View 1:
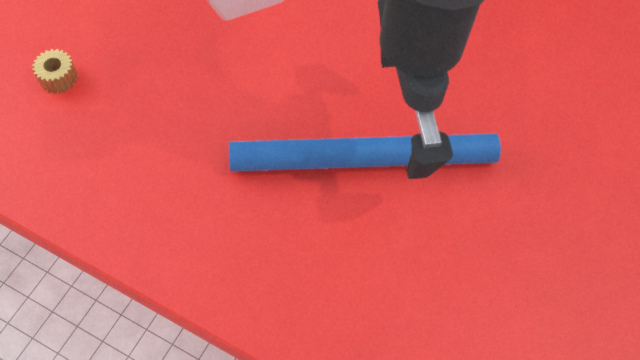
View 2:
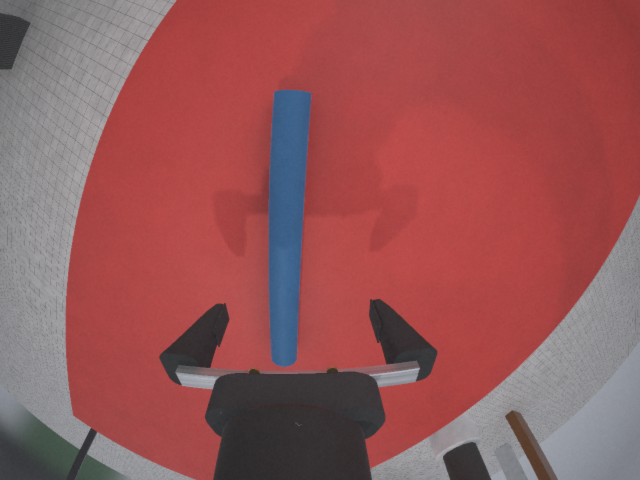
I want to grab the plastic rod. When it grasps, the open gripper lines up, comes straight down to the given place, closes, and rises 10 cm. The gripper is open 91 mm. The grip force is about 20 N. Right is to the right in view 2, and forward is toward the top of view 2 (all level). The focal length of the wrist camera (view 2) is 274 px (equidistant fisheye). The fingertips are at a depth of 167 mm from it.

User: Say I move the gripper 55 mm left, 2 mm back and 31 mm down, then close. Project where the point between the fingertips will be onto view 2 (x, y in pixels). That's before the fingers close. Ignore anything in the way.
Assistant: [226, 287]

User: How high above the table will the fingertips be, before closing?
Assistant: 14 mm

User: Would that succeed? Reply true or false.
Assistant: false

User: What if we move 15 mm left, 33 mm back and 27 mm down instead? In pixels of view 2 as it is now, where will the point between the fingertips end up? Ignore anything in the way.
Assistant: [281, 324]

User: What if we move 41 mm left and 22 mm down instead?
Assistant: [240, 292]

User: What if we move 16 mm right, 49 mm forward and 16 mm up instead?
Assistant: [324, 250]

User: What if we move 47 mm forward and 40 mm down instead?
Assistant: [297, 219]
